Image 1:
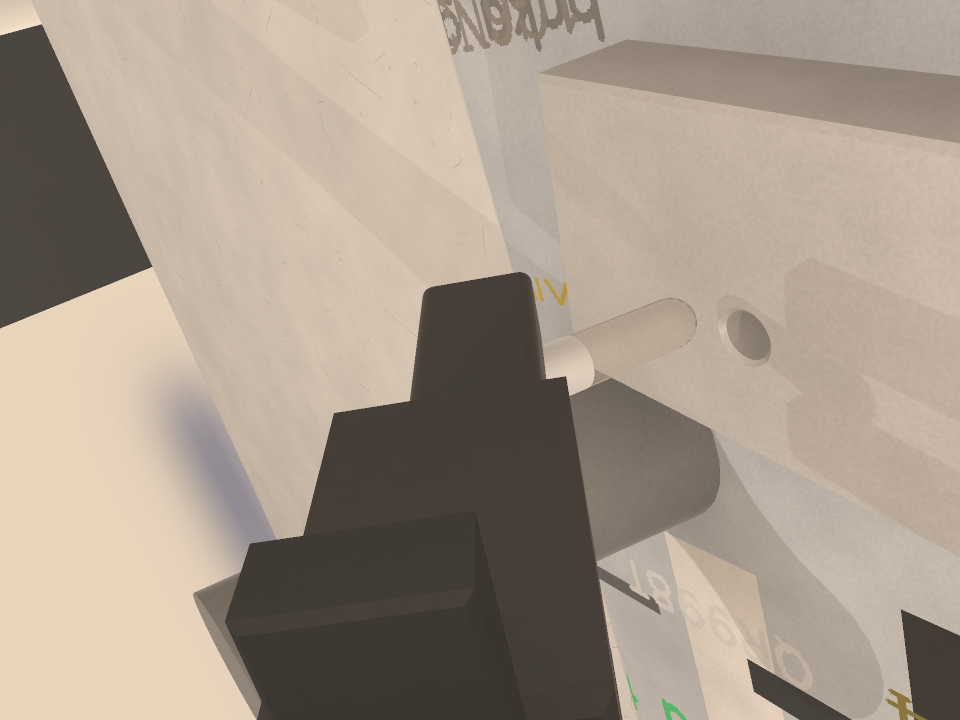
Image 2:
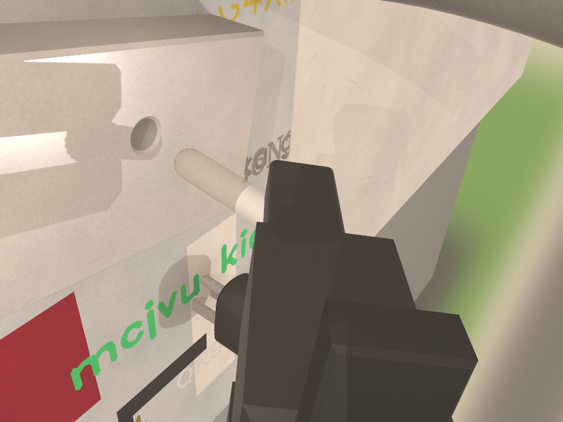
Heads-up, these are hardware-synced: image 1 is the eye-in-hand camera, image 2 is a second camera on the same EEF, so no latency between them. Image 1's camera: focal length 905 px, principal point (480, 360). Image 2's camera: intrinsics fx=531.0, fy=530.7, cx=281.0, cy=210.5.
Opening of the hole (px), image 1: (744, 337)
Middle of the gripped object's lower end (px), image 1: (688, 316)
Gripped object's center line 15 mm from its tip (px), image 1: (621, 343)
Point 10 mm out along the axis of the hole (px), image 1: (703, 363)
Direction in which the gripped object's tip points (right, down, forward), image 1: [0.83, -0.32, 0.46]
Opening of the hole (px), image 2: (146, 135)
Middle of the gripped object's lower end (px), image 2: (178, 157)
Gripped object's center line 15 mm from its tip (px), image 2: (219, 182)
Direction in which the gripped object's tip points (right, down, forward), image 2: [-0.79, -0.49, 0.36]
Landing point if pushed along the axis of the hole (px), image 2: (161, 148)
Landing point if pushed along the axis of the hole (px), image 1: (716, 300)

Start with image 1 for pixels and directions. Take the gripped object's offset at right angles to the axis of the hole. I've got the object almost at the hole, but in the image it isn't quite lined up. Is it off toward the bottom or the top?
top

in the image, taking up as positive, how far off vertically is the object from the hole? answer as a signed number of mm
+7.9 mm

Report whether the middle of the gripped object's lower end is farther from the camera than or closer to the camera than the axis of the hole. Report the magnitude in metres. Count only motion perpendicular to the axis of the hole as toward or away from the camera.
0.0009 m farther

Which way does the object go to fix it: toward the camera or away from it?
Toward the camera, 0.9 mm.

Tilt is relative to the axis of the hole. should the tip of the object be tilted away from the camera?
no

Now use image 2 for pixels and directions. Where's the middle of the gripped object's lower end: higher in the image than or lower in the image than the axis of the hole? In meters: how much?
0.0014 m lower
